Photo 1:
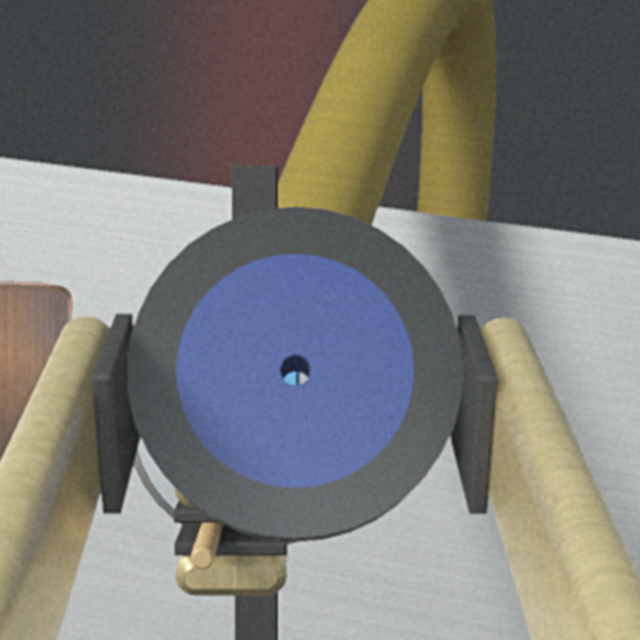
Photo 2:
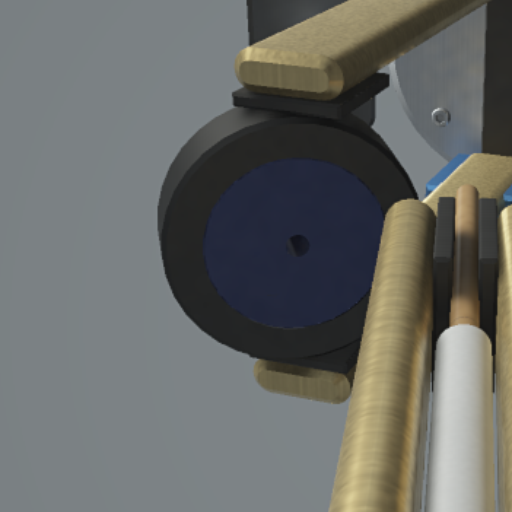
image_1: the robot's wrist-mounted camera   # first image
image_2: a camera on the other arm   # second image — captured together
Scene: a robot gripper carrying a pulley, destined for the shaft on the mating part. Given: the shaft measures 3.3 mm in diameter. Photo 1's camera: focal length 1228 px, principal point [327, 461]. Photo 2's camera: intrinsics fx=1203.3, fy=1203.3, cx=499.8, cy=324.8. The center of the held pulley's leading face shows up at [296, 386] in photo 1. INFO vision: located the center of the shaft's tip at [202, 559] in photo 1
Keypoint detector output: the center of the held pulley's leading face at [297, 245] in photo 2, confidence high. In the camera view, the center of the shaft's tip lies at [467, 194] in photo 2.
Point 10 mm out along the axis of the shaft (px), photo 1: [196, 577]
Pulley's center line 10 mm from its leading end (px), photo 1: [295, 372]
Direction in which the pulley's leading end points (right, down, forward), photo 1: [-0.01, 0.12, 0.99]
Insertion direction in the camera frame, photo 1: [-0.03, -0.17, 0.99]
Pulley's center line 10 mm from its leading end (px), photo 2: [288, 222]
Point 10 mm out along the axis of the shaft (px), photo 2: [468, 171]
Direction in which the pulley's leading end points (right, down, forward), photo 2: [0.30, 0.44, -0.85]
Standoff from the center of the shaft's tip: 11.6 mm
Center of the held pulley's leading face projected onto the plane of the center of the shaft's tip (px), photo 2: [287, 276]
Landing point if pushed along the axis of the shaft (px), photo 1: [296, 377]
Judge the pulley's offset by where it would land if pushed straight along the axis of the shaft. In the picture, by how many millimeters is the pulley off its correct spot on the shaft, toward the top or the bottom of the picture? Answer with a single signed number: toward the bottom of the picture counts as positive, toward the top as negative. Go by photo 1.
-26.5 mm
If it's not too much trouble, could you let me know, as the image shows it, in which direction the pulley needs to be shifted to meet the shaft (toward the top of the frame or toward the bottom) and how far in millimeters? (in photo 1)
Toward the bottom of the frame, 26.5 mm
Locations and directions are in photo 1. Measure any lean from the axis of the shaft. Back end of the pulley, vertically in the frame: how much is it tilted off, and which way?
16°, up
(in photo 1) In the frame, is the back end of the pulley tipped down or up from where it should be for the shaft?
up
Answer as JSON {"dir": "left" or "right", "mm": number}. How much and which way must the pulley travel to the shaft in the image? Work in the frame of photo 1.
{"dir": "left", "mm": 13.8}
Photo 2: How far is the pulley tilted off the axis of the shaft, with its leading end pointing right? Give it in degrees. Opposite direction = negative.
16
